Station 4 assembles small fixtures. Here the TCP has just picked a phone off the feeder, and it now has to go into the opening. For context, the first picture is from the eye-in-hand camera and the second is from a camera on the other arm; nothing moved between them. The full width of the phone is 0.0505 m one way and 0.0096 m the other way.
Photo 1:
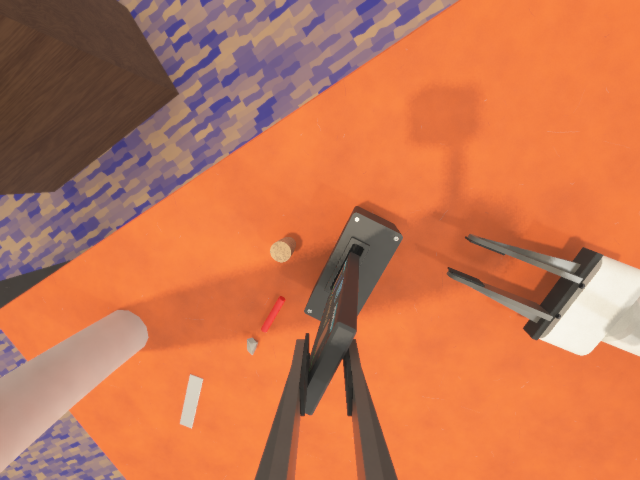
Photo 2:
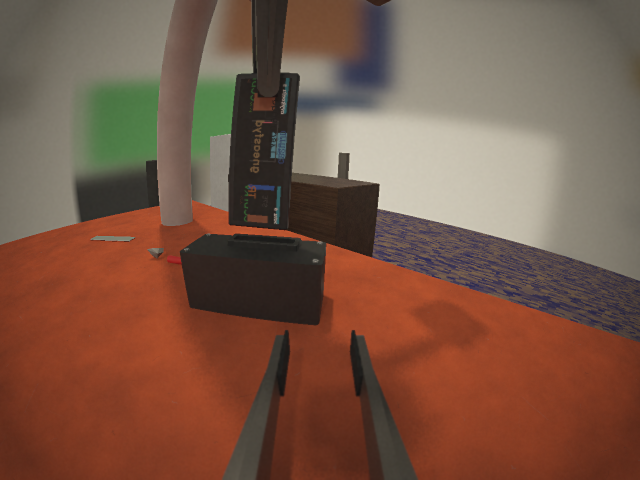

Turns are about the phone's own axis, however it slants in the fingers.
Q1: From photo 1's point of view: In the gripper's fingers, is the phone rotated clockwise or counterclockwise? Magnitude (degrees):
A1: Clockwise, 24°
